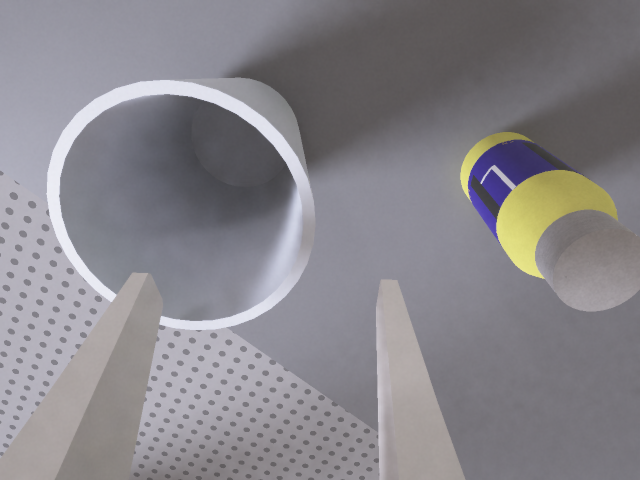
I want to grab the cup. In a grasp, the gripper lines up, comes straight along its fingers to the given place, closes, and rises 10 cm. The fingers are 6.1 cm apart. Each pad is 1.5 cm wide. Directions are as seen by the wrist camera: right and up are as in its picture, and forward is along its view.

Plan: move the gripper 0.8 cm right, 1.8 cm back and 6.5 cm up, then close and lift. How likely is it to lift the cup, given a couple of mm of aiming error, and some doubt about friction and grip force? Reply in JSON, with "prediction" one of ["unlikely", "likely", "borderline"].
{"prediction": "unlikely"}

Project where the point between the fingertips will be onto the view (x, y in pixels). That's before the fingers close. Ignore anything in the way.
(290, 24)

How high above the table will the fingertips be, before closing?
10.2 cm

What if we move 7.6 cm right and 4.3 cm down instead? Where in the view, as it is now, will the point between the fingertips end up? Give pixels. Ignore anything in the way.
(543, 445)

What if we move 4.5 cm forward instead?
(280, 277)

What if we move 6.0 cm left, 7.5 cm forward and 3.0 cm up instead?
(146, 201)

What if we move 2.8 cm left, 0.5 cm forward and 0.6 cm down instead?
(170, 309)

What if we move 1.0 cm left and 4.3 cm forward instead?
(250, 277)

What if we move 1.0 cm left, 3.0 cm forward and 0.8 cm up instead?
(245, 258)

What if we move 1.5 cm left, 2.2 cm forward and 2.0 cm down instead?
(227, 345)

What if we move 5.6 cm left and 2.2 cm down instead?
(63, 369)
